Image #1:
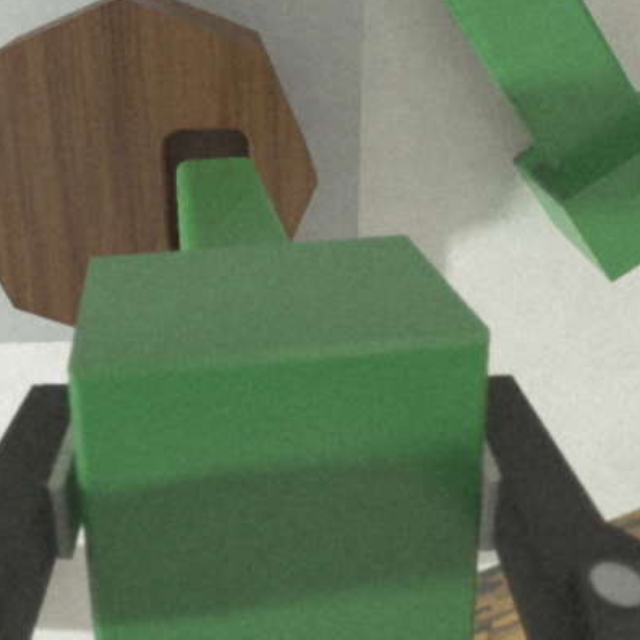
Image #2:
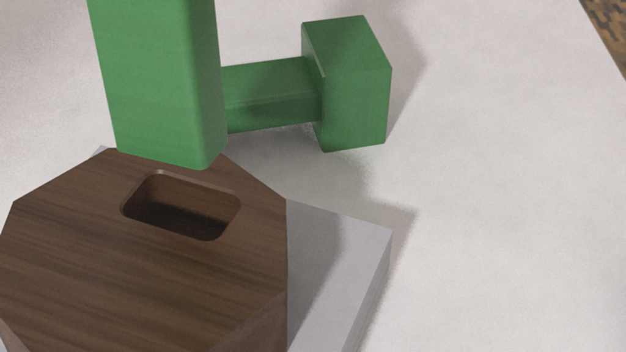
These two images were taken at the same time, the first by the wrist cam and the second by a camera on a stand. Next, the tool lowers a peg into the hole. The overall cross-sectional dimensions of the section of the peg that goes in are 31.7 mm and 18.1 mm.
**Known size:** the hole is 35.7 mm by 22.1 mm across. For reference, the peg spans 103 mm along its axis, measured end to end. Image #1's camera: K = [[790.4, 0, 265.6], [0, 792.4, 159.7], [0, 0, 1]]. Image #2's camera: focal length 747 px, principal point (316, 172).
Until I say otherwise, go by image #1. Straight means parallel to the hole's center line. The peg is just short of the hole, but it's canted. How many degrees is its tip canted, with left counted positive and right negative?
+5°
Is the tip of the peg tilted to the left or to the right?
The tip is tilted to the left.
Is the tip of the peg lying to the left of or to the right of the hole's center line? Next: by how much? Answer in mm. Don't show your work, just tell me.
2.7 mm right
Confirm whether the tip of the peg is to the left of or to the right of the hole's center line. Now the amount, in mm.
2.7 mm right
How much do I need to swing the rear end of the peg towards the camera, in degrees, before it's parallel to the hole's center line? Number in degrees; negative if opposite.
-4
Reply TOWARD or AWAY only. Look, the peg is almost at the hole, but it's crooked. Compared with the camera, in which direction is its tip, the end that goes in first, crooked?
AWAY
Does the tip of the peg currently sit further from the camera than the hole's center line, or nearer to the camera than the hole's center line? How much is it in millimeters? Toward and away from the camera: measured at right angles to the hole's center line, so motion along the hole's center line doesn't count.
1.8 mm nearer
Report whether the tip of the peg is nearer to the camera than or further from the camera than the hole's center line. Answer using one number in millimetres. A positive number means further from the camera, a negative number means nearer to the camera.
-1.8
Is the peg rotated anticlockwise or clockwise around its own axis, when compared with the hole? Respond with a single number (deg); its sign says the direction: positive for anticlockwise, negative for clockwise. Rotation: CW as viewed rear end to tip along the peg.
0
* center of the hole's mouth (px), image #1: (208, 196)
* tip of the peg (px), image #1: (218, 224)
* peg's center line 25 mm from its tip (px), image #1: (227, 264)
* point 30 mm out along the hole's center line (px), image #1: (205, 242)
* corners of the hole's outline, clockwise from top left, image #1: (162, 131), (249, 129), (252, 256), (169, 259)
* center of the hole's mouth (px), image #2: (181, 203)
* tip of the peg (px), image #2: (172, 144)
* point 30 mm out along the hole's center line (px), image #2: (169, 134)
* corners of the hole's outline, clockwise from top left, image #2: (151, 168), (245, 196), (214, 242), (116, 211)
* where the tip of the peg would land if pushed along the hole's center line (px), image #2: (181, 196)
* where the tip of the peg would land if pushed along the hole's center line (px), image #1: (219, 190)
